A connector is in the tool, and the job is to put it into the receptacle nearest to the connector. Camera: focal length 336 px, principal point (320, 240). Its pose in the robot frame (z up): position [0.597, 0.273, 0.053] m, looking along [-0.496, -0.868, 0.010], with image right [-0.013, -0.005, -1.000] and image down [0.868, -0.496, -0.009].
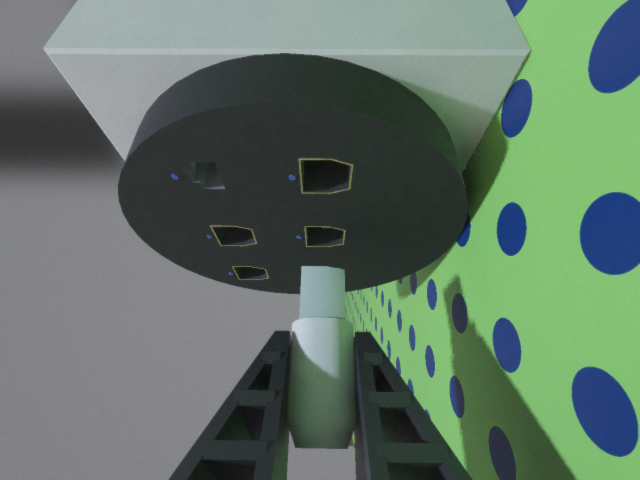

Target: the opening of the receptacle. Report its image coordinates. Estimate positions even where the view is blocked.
(324, 237)
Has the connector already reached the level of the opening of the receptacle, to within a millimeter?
no
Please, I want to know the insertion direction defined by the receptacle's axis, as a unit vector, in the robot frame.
[-1.00, 0.00, 0.00]
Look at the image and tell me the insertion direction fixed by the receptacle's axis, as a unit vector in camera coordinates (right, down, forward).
[0.01, -0.87, 0.50]
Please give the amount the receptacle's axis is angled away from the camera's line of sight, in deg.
60
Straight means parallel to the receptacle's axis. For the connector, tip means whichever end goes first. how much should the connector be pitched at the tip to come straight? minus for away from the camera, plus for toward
+2°
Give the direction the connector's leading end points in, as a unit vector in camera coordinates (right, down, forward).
[0.01, -0.85, 0.52]
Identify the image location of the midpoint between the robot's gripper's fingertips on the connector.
(322, 346)
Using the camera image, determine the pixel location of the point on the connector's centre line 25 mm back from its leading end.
(322, 350)
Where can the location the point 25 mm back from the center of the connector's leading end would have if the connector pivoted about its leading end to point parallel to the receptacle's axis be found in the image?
(322, 351)
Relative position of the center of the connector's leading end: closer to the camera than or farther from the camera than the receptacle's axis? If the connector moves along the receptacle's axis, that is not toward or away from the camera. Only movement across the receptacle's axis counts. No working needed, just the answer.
closer
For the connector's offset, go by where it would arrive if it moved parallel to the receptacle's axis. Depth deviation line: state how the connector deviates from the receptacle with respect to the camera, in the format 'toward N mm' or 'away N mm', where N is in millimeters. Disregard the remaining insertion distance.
toward 8 mm
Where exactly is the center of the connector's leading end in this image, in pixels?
(323, 275)
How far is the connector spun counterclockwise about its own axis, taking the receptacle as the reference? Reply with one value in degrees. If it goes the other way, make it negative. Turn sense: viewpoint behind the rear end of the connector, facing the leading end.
0
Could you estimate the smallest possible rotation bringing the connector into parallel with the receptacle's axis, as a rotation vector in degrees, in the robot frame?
[0, 0, -2]
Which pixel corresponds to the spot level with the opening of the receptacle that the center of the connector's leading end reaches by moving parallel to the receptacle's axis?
(323, 226)
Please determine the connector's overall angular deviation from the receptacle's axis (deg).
2
